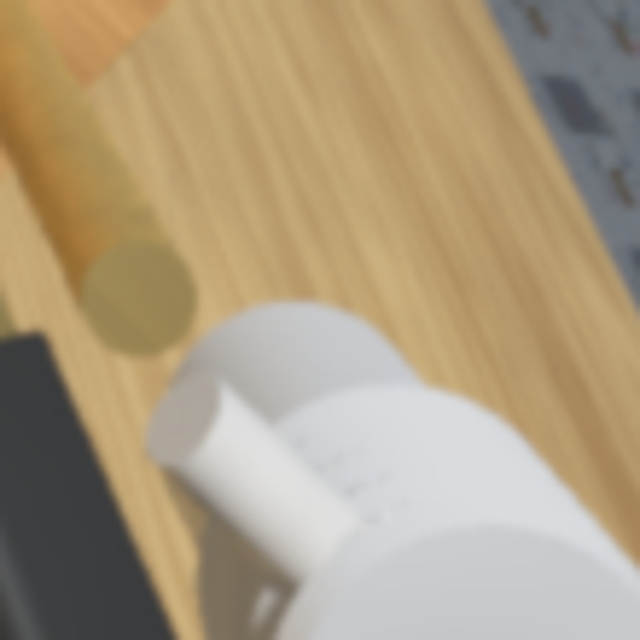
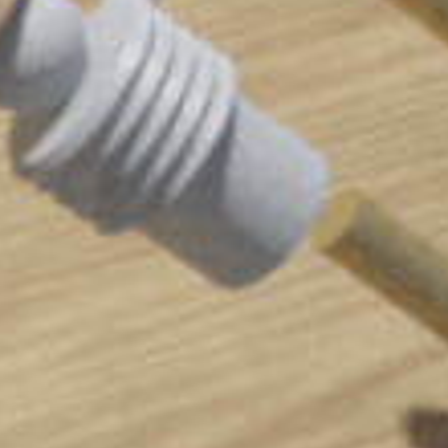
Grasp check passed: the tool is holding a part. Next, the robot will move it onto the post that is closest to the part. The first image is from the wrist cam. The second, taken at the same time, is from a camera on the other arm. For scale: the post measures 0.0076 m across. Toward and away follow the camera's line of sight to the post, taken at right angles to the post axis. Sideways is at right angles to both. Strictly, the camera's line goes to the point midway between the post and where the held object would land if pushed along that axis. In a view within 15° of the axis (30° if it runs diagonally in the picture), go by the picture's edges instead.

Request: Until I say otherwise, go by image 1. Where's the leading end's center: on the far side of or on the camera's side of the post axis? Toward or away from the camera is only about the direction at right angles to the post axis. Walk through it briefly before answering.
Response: Image 1: leading end at [288, 434], post at [139, 299]
Image 2: leading end at [269, 221], post at [334, 217]
Let g be the gap along the axis, d the offset away from image 1's camera, and s the offset to the right in image 1
s ≈ 3.9 mm
In image 1 it looks 10.0 mm out along the axis: 0.47 g + 0.88 d - 0.02 s = 10.0
In image 2 it looks 4.7 mm out along the axis: 0.9 g - 0.21 d - 0.37 s = 4.7
Solving: g = 8.4 mm, d = 6.9 mm
=> Far side

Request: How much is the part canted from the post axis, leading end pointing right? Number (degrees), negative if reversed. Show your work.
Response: Leading end at [288, 434]
10 mm back along its center line: [355, 532]
If it were straight, that would be at [346, 531]
The difference has a component of 7.4 px right
At about 18.01 px/mm, that's 7.4 / 18.01 = 0.4 mm
Its back end leans asin(0.4 / 10) = 2° that way, so its leading end points left
=> -2

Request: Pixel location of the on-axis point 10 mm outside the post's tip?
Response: [182, 379]

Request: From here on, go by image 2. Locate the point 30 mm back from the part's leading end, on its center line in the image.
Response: [30, 53]

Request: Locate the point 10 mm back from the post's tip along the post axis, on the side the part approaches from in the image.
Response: [260, 164]

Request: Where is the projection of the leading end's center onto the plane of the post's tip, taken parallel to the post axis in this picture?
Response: [333, 267]

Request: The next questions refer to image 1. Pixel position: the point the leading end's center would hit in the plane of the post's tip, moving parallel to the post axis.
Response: [246, 363]

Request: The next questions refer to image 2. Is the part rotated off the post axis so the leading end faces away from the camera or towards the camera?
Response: Away
